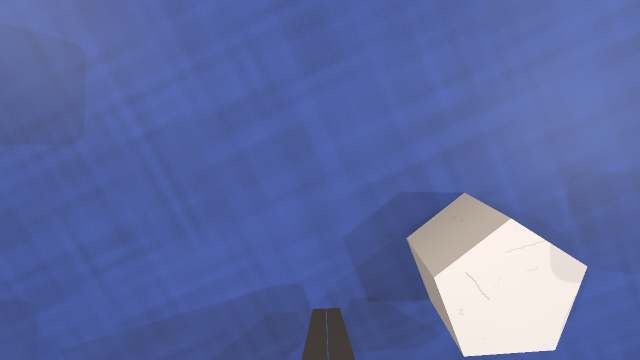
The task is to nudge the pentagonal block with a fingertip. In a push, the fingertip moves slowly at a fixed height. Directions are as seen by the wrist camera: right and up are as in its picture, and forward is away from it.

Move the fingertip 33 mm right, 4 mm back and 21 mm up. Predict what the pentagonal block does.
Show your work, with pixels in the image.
The push goes from (326, 324) to (449, 250).
In the image, it goes mostly right.
The center of mass is at (484, 270). Projected to the push's height, it's at (480, 266).
The push's line passes above the center of mass.
Pushing right, above the center of mass, turns it clockwise.
Answer: It slides, and turns clockwise by about 15° (seen from above).
